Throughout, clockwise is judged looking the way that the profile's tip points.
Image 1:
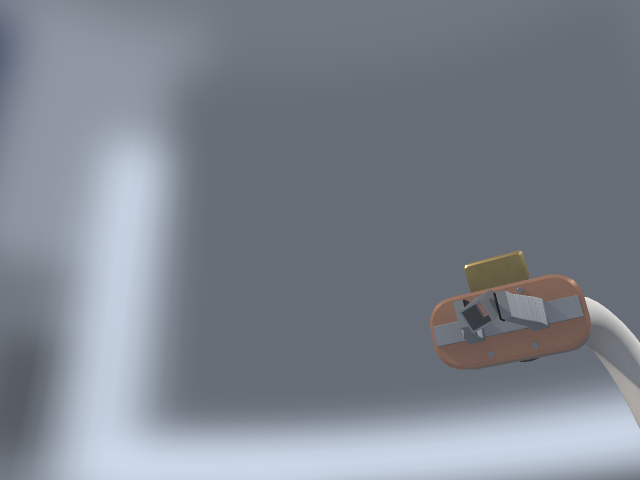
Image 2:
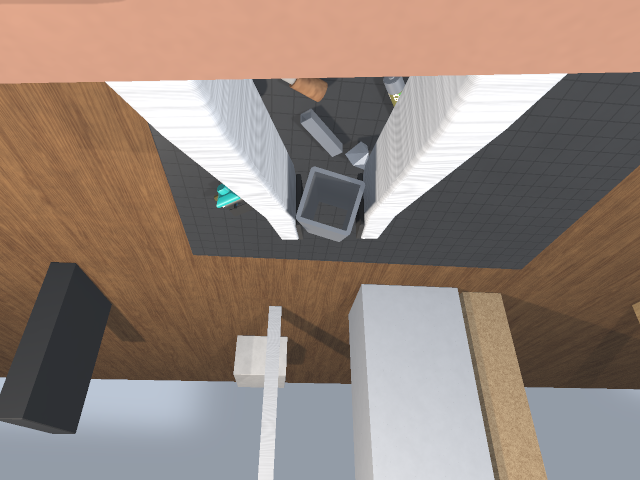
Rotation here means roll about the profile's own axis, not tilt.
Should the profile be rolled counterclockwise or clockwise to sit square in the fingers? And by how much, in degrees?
counterclockwise, 18°

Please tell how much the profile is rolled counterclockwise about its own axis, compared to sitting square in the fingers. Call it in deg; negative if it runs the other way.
-18
